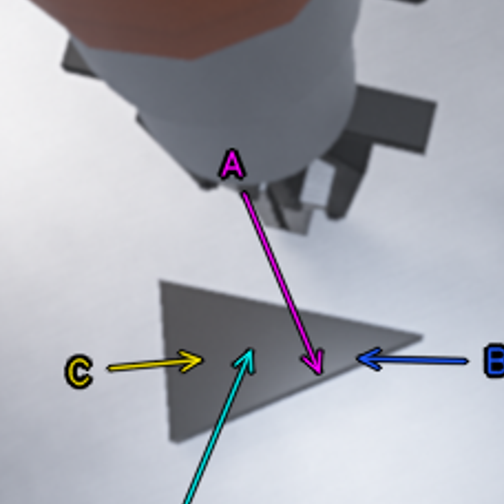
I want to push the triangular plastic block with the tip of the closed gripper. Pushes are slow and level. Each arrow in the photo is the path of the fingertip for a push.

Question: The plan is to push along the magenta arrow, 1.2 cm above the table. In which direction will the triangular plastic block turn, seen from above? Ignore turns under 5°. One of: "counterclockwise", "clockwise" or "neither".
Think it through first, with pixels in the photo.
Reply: The push goes from (244, 193) to (318, 371).
In the photo, it goes mostly down.
The center of mass is at (253, 354).
The push's line passes right of the center of mass.
Pushing down, right of the center of mass, turns it clockwise.
Answer: clockwise
